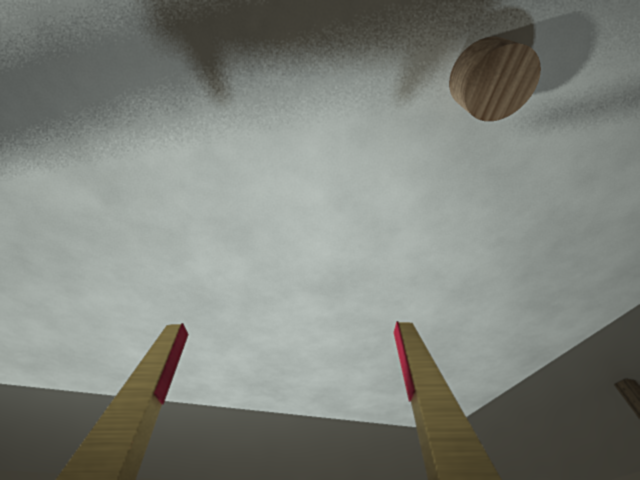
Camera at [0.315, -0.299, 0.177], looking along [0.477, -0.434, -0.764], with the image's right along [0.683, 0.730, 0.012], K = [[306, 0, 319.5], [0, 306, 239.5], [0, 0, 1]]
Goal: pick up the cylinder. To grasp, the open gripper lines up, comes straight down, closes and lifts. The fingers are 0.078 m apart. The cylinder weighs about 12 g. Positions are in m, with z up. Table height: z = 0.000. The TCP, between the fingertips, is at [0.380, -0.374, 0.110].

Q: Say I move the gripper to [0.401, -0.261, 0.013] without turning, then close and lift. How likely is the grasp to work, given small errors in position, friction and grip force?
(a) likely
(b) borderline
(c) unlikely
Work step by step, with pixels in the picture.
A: Open fingertips: [412, 81] and [571, 81]
Their height above the table: 0.013 m
Way in: clear.
The fingers overlap it by 0.009 m from their tips.
Width at the pads: 0.032 m
Once gripped, the pads press on it head-on.
Weight: about 12 g
Center of mass: [491, 79], 0.000 m horizontally from the middle of where it's gripped
The pads can hold that.
Answer: a
